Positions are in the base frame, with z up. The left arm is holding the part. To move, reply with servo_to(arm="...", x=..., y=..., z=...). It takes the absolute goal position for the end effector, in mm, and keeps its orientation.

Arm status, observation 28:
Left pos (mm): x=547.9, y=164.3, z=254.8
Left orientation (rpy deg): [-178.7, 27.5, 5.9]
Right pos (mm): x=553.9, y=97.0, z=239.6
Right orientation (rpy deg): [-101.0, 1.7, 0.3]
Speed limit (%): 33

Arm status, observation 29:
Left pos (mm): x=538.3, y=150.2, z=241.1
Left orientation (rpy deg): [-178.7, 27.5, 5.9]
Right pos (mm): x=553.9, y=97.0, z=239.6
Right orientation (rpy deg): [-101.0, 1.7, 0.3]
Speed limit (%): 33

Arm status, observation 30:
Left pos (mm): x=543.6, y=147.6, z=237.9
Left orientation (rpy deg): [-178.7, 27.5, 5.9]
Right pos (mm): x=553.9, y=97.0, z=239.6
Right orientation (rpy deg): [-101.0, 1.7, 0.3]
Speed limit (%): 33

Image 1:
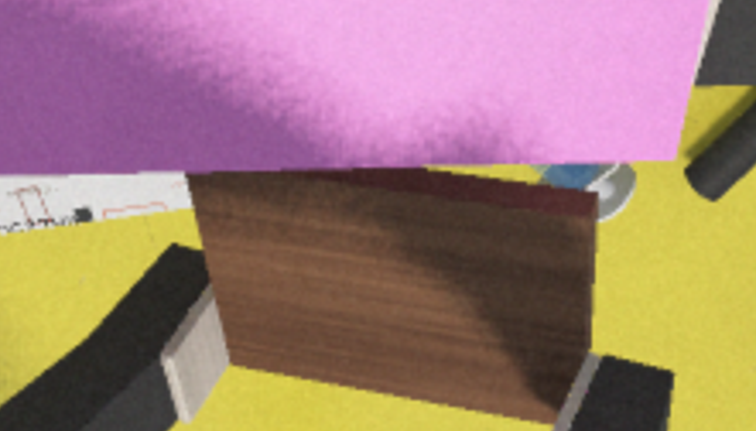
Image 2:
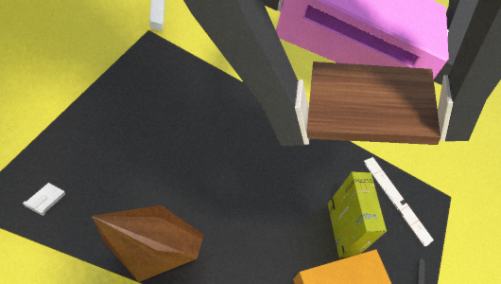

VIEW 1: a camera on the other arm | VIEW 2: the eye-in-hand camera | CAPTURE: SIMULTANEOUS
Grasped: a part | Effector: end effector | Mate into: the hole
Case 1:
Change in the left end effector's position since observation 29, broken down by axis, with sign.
x=5.3, y=-2.6, z=-3.2
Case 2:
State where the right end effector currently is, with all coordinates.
x=553.9, y=97.0, z=239.6
